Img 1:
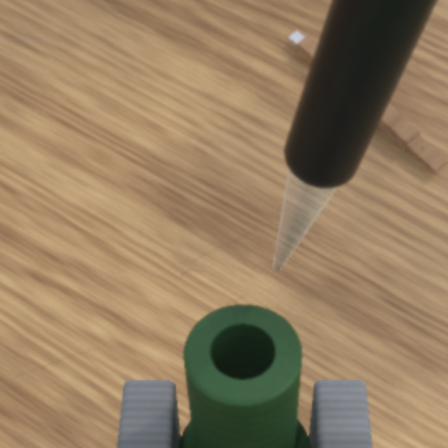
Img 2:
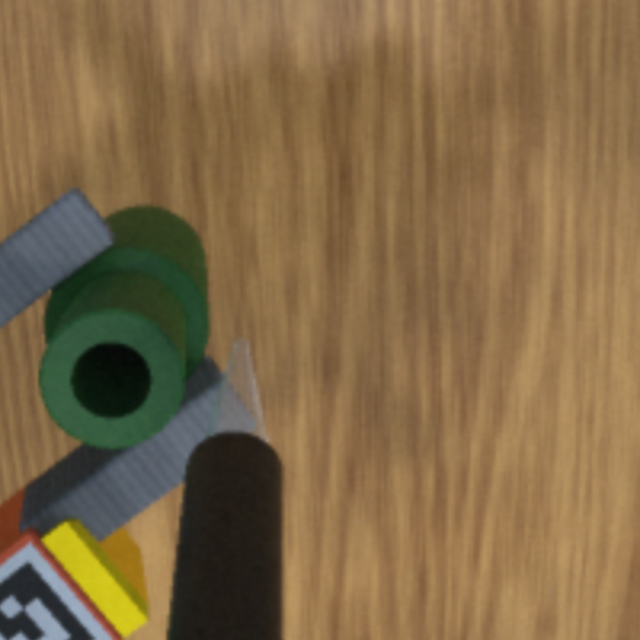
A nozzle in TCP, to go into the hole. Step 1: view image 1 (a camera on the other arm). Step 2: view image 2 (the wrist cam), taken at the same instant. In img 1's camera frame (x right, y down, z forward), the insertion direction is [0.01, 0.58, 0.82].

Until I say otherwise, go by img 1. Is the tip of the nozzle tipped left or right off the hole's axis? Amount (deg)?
9.0° left

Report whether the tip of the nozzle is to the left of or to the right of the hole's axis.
Right

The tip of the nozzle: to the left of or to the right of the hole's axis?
Right

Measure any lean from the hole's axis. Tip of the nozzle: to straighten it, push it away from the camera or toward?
Toward

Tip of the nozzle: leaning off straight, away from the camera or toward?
Away

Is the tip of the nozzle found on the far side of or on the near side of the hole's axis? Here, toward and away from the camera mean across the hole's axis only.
Far side

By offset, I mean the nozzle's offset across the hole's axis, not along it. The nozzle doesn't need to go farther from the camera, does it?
No, it doesn't.
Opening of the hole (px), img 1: (242, 351)
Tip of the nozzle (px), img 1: (277, 267)
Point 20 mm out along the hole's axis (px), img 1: (241, 243)
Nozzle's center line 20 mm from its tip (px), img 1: (311, 180)
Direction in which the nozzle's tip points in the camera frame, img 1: [-0.15, 0.42, 0.90]
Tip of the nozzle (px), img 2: (241, 343)
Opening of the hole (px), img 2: (111, 380)
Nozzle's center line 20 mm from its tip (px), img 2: (235, 445)
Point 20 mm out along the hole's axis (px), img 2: (95, 436)
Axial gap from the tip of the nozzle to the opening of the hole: 0.3 mm
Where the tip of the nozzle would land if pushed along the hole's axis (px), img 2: (241, 343)
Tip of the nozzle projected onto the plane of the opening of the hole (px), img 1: (277, 268)
